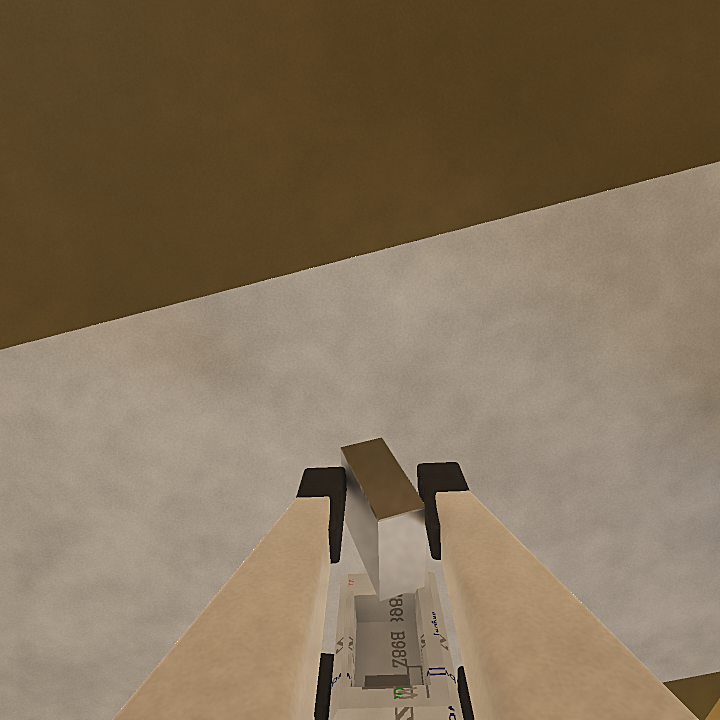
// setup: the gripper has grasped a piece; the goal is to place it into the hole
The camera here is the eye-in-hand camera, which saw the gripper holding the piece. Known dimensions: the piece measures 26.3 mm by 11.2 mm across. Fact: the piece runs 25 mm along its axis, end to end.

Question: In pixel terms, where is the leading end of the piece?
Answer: [381, 551]

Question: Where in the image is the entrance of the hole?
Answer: [386, 631]

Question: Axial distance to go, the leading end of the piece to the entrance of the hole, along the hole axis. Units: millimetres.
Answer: 25.0 mm

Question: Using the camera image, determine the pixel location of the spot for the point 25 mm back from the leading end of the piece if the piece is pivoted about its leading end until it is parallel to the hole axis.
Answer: [377, 459]

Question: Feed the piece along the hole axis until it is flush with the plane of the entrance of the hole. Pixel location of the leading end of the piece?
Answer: [386, 637]

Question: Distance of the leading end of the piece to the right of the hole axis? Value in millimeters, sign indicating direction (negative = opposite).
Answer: -0.2

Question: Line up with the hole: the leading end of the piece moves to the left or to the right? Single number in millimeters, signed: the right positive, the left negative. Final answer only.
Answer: +0.2

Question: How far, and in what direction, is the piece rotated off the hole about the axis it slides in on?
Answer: 19.6 degrees counterclockwise

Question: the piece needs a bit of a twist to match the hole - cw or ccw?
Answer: cw

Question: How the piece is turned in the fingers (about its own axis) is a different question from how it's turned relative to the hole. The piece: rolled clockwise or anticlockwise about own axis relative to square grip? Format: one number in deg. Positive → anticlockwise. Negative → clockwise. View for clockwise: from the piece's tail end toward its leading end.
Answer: +19.4

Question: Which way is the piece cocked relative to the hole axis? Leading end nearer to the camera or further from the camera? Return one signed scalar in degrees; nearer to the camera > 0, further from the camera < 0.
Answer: -16.3

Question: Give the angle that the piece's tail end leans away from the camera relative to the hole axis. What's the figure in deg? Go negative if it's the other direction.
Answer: -16.3

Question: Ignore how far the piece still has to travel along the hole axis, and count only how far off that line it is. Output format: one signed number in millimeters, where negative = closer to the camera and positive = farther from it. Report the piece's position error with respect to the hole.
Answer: -1.9
